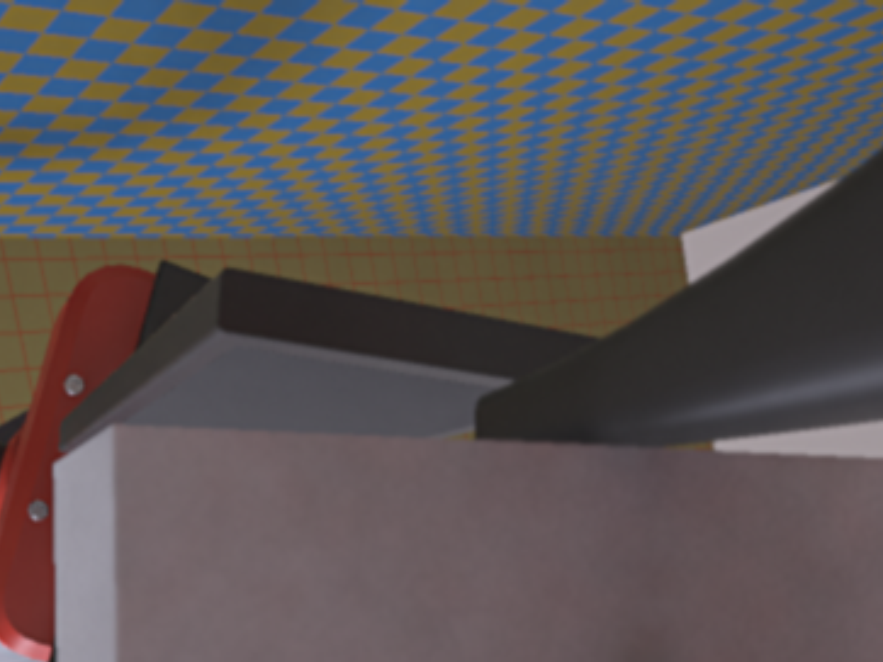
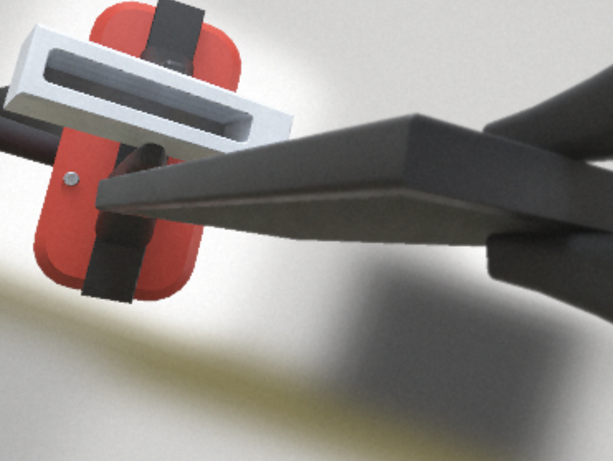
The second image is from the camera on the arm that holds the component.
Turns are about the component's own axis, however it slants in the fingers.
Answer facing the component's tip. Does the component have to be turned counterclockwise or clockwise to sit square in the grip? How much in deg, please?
11 degrees clockwise
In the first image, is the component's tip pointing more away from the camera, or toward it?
toward
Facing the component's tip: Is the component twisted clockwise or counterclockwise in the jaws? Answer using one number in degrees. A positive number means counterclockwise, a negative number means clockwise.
+11
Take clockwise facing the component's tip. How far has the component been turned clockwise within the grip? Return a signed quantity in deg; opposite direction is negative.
-11
